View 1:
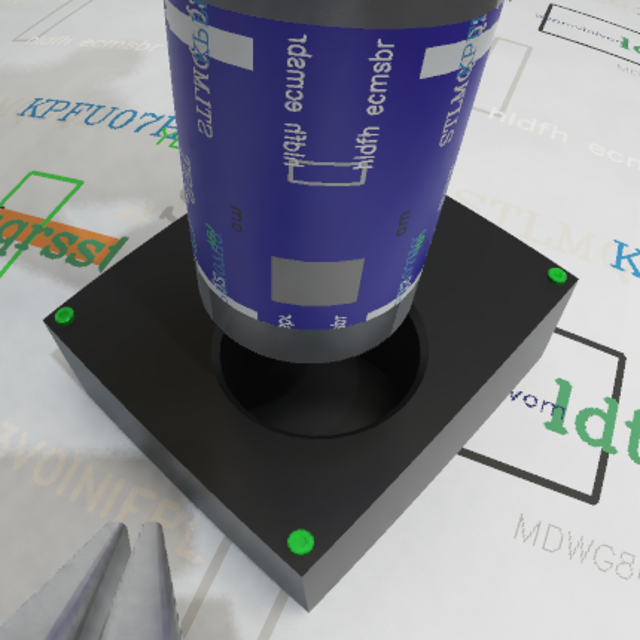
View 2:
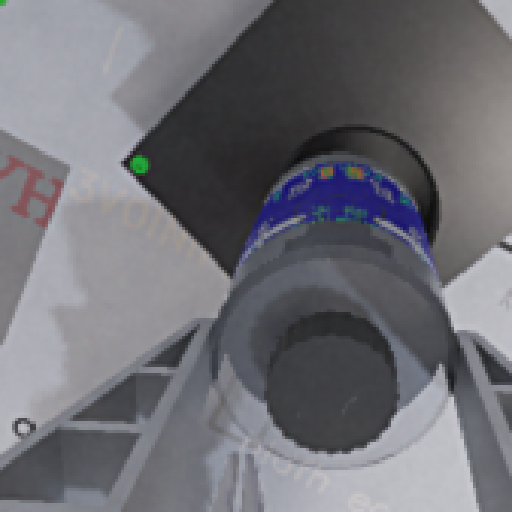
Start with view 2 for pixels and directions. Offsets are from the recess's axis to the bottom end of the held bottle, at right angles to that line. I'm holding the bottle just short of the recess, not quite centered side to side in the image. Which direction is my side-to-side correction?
Rightward.

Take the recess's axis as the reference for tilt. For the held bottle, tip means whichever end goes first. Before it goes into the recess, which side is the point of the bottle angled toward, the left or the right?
It's angled toward the left.

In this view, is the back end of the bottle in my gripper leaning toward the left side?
No

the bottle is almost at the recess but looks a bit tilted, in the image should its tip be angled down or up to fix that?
its tip should be angled down.
